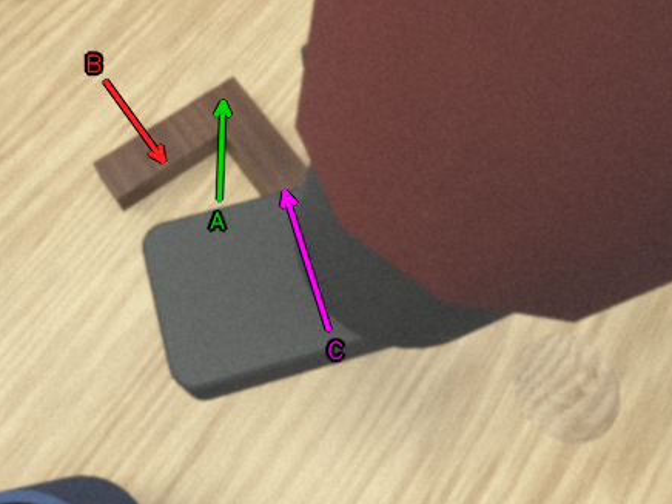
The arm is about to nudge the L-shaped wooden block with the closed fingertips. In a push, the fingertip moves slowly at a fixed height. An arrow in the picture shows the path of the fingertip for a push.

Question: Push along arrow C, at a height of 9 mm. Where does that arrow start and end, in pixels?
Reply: From (328, 329) to (285, 192)

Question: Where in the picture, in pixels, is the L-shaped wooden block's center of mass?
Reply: (226, 160)

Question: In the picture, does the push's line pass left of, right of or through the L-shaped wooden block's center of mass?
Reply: Right of it

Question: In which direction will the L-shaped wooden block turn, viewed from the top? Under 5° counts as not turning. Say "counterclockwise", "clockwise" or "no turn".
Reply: counterclockwise
